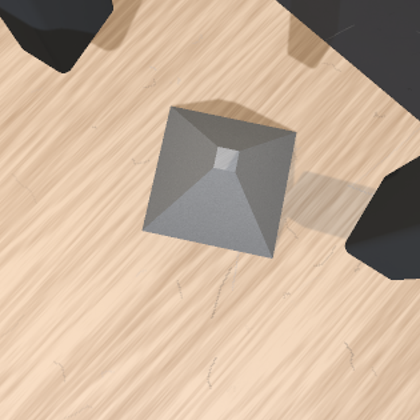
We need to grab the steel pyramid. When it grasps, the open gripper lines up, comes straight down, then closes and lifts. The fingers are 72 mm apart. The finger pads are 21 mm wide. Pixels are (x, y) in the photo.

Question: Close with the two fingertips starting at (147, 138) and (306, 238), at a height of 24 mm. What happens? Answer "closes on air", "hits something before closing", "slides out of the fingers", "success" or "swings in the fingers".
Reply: slides out of the fingers
